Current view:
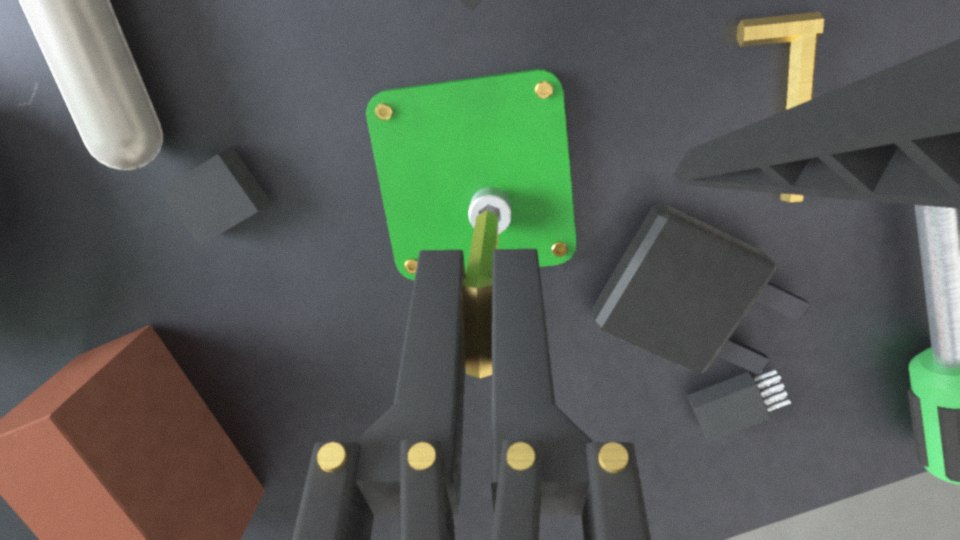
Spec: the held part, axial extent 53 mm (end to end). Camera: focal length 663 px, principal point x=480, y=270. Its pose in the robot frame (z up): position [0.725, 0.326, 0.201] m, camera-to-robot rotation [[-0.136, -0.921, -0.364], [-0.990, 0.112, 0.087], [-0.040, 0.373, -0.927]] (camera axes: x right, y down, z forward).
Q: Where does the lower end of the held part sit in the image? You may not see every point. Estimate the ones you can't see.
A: x=487, y=221
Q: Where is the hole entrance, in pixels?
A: x=489, y=215
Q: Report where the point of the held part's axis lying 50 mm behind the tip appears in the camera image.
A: x=478, y=297
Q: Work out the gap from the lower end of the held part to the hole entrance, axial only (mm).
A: 11.7 mm
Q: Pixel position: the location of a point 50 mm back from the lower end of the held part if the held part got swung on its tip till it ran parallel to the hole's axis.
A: x=480, y=295
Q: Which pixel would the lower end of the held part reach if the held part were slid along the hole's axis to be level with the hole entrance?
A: x=488, y=209
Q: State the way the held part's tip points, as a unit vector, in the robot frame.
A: [0.01, -0.01, -1.00]
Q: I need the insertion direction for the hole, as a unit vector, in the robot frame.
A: [0.00, 0.00, -1.00]
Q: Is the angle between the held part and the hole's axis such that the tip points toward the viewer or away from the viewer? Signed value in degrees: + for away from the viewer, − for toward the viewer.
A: -0.7
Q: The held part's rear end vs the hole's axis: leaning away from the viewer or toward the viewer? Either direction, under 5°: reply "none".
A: none
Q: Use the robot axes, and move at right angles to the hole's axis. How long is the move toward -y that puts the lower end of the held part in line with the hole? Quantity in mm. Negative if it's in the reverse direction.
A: 0.1
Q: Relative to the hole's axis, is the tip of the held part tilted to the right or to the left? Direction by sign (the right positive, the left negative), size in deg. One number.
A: 0.6
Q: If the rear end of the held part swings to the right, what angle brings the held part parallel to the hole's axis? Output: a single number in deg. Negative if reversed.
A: 0.6
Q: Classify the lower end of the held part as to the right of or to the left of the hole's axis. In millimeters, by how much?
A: Left, 0.5 mm
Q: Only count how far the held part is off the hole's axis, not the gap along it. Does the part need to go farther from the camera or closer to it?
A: Farther from the camera, by 1.9 mm.
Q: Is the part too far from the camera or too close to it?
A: Too close to the camera, by 1.9 mm.
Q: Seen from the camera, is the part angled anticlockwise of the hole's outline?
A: No
